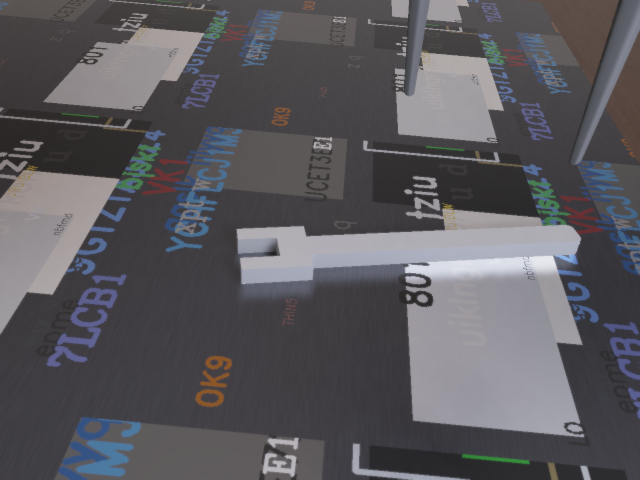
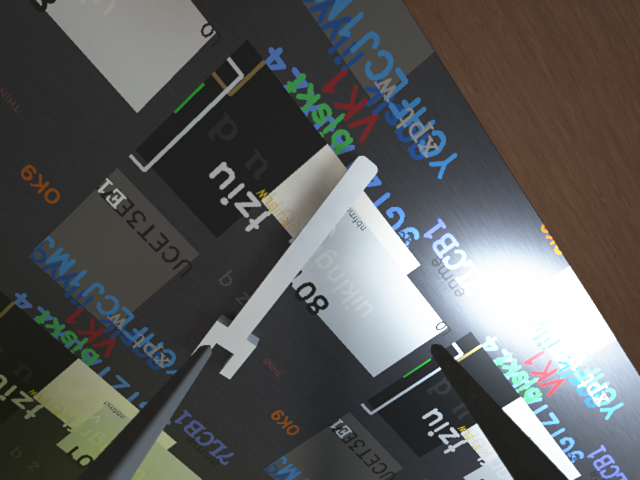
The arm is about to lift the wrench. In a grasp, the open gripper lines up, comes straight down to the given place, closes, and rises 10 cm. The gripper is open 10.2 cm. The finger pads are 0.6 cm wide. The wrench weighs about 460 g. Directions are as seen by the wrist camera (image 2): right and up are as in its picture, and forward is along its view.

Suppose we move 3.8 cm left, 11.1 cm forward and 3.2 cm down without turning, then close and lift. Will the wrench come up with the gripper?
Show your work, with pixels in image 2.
Open fingertips: (223, 329) and (334, 329)
Their height above the table: 0.7 cm
Way in: a finger hits the wrench at (217, 330).
Answer: No.

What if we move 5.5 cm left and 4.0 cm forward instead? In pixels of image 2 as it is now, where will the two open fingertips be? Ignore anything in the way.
(152, 320) and (314, 320)

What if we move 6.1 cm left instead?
(80, 349) and (299, 348)

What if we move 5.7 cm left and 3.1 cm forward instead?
(139, 326) and (311, 325)

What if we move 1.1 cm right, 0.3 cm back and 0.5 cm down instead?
(232, 364) and (457, 363)

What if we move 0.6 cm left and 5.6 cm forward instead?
(238, 313) and (385, 312)

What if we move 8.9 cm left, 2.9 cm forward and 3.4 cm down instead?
(81, 385) and (255, 384)

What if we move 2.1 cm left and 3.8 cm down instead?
(167, 430) and (386, 429)

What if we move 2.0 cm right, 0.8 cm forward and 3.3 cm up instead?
(258, 275) and (463, 274)
